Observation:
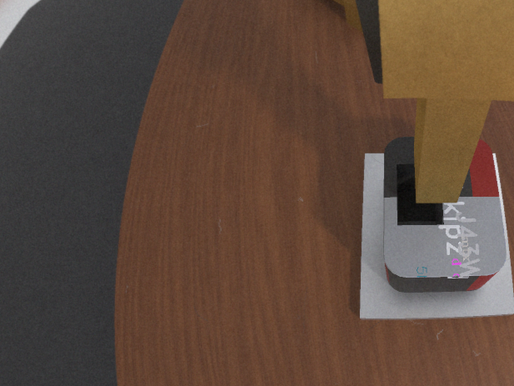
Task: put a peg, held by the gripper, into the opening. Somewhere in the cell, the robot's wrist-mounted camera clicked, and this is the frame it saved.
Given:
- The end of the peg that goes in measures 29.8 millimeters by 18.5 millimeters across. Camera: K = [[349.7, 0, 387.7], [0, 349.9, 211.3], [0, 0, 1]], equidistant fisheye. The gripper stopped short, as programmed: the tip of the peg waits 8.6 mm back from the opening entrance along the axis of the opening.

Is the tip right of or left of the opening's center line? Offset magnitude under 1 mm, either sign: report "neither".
Right

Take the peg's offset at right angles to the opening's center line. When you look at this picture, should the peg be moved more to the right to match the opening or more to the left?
left

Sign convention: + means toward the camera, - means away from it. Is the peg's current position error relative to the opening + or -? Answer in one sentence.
The error is -.

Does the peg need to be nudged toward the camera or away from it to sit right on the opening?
Toward it

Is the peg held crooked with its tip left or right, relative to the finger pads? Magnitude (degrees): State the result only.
Right, 2.4°

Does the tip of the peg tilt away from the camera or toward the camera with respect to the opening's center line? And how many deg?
0.0°

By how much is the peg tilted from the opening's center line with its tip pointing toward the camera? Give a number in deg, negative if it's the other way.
0.0

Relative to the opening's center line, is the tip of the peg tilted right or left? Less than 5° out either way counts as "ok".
ok

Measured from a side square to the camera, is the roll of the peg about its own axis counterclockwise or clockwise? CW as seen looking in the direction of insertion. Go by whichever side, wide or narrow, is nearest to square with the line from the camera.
Counterclockwise
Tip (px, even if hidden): [434, 175]
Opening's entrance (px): [419, 193]
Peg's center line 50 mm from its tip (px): [447, 104]
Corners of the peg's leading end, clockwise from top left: [416, 150], [449, 151], [453, 201], [418, 201]
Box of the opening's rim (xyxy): [396, 163, 443, 225]
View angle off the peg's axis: 30.1°
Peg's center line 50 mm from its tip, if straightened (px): [446, 104]
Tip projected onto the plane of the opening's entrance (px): [432, 184]
